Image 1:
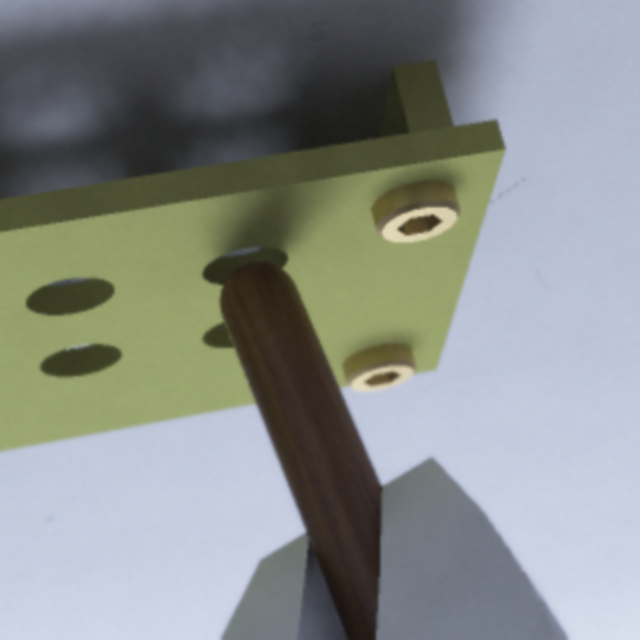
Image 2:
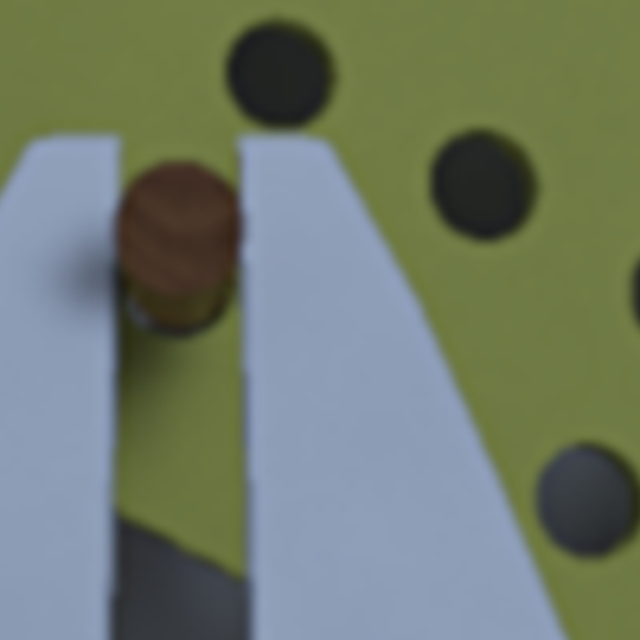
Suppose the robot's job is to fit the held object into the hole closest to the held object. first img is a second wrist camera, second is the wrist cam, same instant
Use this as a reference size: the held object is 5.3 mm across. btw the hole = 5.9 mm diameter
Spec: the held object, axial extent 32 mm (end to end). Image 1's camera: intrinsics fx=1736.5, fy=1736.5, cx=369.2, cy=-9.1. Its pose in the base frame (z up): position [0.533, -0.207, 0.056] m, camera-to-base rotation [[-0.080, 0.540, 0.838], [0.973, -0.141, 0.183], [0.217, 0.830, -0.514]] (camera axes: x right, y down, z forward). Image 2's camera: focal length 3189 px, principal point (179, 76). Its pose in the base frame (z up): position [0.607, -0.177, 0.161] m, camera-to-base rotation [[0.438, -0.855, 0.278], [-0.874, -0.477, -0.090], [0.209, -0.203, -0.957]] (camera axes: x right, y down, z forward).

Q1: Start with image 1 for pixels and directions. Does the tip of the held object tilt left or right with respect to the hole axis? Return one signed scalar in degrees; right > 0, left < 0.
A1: -9

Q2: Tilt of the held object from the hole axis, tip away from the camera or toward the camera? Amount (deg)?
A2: away, 9°

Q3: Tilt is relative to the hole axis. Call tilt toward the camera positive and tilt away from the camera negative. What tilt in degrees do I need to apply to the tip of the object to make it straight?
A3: +9°
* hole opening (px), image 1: (245, 266)
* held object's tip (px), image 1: (246, 270)
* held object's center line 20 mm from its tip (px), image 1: (354, 534)
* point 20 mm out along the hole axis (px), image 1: (304, 563)
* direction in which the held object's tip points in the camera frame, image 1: [-0.37, -0.70, 0.61]
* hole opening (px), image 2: (178, 278)
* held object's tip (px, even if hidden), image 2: (179, 277)
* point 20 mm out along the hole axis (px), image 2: (275, 212)
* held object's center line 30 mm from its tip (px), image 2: (179, 229)
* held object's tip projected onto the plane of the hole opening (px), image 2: (178, 278)
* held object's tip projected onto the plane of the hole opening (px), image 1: (245, 266)
